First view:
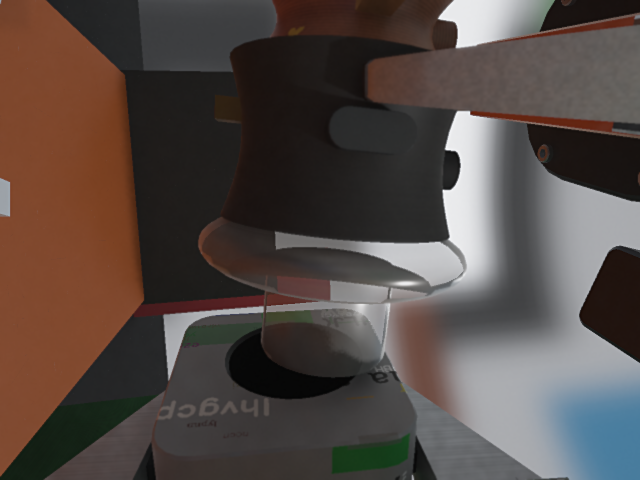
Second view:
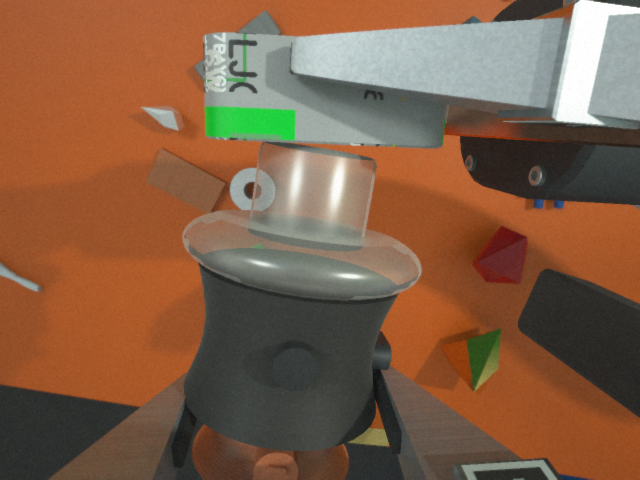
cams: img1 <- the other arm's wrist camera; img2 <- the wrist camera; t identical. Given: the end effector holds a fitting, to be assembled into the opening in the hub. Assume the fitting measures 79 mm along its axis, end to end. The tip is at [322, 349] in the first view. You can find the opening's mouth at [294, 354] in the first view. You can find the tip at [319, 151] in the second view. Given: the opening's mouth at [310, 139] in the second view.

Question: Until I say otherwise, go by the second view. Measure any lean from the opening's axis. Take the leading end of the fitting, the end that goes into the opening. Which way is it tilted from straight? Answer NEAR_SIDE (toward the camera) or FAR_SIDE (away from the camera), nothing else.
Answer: FAR_SIDE
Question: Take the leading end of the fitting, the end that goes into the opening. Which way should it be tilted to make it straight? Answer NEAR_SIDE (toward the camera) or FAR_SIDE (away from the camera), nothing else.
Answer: NEAR_SIDE
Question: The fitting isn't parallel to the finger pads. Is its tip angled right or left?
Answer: Right
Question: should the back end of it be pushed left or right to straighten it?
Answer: right
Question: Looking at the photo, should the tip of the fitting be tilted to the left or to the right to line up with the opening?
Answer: To the left.
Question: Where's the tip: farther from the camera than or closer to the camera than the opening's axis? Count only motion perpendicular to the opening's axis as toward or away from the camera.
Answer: Closer
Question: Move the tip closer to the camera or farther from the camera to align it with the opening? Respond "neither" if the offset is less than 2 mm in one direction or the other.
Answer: Farther
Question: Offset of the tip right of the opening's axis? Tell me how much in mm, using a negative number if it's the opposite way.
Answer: 2.4
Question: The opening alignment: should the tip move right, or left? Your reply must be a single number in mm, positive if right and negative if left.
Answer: -2.4
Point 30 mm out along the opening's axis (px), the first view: [293, 233]
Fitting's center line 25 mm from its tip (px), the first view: [332, 243]
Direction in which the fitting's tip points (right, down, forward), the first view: [-0.09, 0.98, 0.15]
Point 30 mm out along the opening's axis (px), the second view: [305, 253]
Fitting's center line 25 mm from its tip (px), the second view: [303, 251]
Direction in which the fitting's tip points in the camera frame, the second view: [0.16, -0.98, -0.14]
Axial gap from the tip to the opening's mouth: 2.3 mm
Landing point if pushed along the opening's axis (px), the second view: [319, 141]
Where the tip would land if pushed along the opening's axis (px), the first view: [322, 357]
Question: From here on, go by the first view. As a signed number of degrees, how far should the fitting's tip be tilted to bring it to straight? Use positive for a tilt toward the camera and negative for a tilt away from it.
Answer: -7.8°
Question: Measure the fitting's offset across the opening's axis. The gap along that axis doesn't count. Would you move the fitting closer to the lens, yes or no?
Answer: No
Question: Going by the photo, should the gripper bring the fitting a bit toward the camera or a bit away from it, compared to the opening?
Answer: A bit away from the camera, 1.3 mm.
